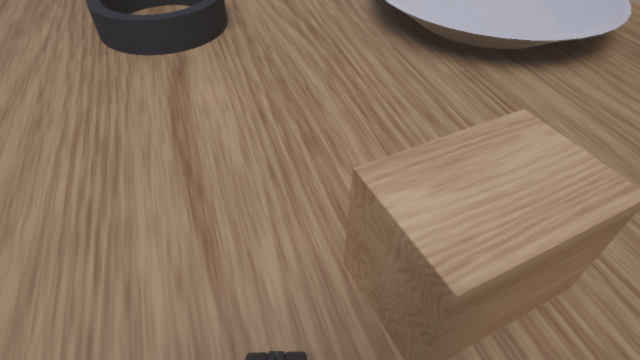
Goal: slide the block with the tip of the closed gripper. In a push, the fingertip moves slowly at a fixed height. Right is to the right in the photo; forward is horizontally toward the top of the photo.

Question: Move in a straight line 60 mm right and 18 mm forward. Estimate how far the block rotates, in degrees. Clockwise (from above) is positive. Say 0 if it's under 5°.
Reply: -23

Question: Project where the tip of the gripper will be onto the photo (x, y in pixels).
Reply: [452, 307]
